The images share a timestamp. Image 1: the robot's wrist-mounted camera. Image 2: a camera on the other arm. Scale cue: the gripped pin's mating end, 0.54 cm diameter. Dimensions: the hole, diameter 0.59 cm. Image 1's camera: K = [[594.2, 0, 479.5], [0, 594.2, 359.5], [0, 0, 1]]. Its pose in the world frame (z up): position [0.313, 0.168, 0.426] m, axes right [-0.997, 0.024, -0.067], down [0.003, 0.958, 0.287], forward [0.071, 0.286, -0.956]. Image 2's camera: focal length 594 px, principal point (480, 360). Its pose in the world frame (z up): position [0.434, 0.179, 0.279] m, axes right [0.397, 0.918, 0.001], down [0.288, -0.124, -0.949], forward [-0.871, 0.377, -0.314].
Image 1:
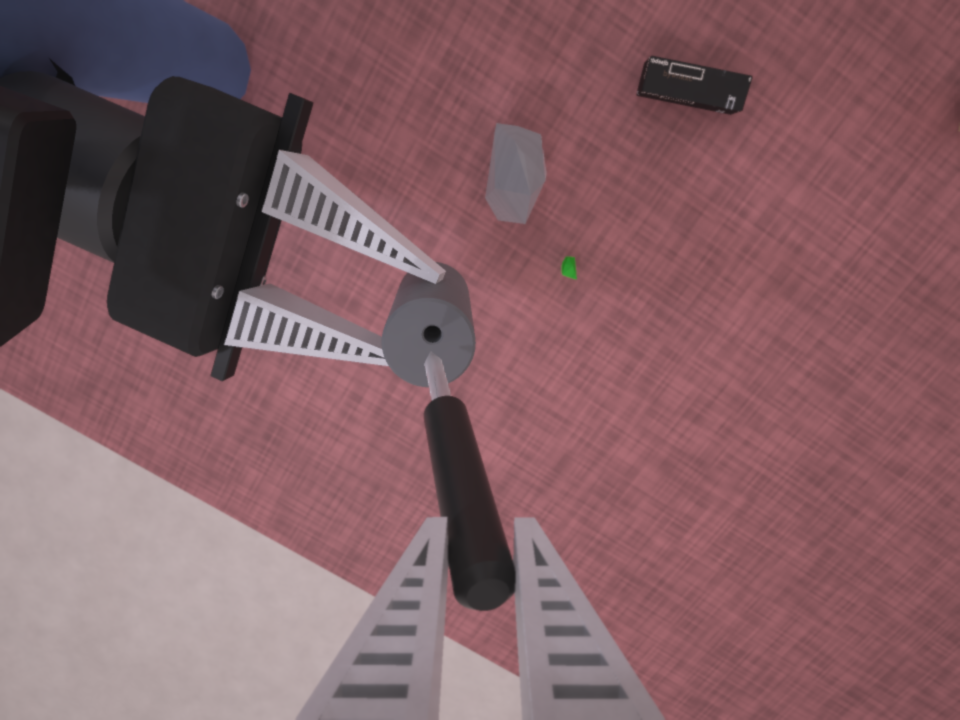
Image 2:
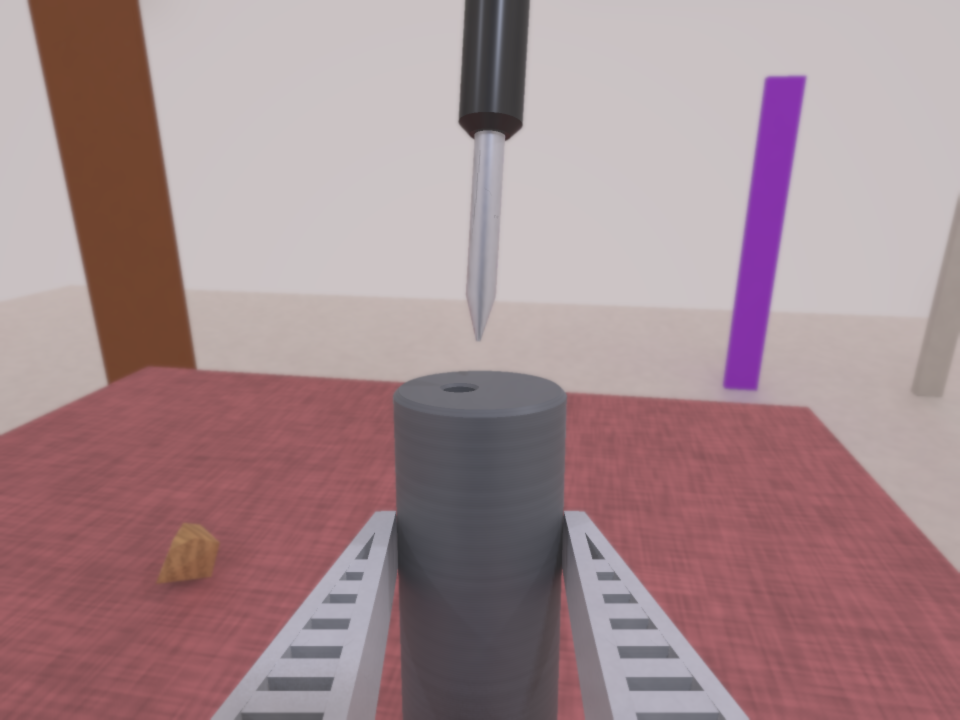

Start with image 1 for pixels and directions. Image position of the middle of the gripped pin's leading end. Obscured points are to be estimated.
(430, 352)

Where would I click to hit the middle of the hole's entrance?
(432, 334)

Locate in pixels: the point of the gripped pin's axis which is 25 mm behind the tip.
(439, 390)

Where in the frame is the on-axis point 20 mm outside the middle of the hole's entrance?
(430, 354)

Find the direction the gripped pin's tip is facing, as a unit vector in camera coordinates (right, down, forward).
[-0.17, -0.43, 0.89]

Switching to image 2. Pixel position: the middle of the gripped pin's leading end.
(478, 341)

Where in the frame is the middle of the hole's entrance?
(459, 387)

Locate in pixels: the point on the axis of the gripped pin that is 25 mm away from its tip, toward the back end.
(486, 198)

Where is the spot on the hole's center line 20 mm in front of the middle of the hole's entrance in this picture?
(458, 273)

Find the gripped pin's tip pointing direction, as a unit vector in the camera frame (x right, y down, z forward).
[-0.06, 1.00, 0.04]

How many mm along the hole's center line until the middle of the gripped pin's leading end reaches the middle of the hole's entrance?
8 mm

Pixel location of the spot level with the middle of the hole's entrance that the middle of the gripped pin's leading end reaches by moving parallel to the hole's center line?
(478, 386)

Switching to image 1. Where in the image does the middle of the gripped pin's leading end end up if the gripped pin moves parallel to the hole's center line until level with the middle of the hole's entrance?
(431, 344)

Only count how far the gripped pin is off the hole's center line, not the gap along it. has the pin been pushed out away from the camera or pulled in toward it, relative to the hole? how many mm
pushed out away from the camera, 3 mm

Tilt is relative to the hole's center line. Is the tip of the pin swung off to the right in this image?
No.

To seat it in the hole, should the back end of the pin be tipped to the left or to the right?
left

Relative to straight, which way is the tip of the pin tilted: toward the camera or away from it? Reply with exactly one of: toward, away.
toward

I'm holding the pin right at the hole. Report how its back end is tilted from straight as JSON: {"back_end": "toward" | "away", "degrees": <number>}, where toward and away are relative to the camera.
{"back_end": "away", "degrees": 6}

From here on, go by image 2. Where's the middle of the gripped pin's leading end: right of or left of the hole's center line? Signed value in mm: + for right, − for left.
3

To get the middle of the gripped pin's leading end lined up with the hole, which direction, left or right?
left
